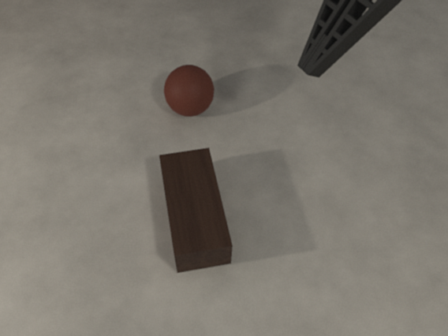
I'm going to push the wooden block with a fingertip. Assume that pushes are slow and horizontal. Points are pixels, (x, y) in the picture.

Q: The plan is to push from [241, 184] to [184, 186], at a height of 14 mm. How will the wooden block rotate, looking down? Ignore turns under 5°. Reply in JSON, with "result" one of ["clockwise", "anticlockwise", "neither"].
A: {"result": "anticlockwise"}
